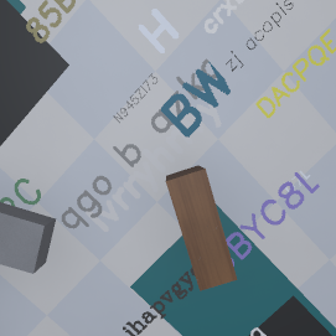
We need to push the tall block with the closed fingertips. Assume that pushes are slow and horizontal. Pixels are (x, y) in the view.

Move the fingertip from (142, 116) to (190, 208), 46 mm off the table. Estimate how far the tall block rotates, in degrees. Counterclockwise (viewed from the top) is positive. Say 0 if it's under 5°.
0

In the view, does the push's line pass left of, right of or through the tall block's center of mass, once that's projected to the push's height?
Through it

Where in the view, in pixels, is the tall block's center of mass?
(198, 223)

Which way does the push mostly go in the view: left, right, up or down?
down
